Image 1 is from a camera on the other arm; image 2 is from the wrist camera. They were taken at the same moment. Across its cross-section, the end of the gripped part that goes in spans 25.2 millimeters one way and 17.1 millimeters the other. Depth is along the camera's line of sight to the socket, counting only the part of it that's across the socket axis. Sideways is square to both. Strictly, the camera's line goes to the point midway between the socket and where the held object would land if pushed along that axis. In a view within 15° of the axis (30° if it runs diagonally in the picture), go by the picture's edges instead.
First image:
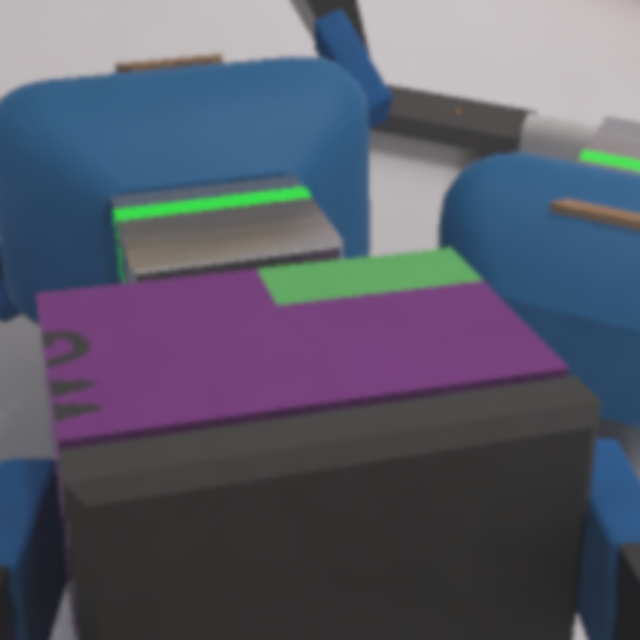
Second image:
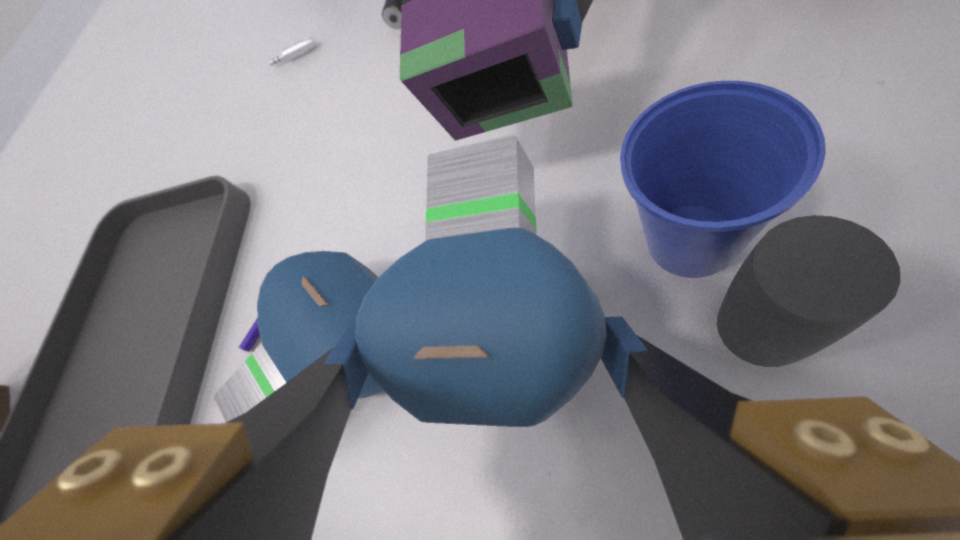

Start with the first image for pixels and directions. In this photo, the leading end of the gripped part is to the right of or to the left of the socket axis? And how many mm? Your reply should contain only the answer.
Right, 3.2 mm
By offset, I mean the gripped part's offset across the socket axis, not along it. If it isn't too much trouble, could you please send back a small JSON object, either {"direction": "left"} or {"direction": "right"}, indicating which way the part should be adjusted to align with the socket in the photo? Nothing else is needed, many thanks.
{"direction": "left"}
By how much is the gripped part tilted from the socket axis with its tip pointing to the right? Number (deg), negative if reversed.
-1
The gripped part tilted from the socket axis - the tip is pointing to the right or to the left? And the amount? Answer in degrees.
Left, 1°
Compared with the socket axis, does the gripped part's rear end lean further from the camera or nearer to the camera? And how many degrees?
Further, 1°
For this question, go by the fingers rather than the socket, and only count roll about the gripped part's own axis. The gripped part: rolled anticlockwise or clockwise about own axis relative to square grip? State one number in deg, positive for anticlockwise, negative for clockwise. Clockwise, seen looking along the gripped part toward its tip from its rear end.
22
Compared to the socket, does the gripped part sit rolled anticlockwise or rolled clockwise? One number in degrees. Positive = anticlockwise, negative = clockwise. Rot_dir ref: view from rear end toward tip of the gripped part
-2
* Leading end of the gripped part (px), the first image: [244, 322]
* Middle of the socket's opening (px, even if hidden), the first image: [255, 413]
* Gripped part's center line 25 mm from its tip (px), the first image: [210, 245]
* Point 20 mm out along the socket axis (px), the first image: [216, 328]
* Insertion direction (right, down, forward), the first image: [0.27, 0.39, -0.88]
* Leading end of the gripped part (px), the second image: [482, 157]
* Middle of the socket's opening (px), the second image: [490, 94]
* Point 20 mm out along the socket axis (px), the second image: [493, 155]
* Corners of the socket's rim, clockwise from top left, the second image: [434, 88], [524, 56], [544, 100], [463, 125]
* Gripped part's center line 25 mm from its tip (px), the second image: [482, 242]
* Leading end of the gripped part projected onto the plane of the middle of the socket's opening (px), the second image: [480, 97]
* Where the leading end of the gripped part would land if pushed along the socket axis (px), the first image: [285, 406]
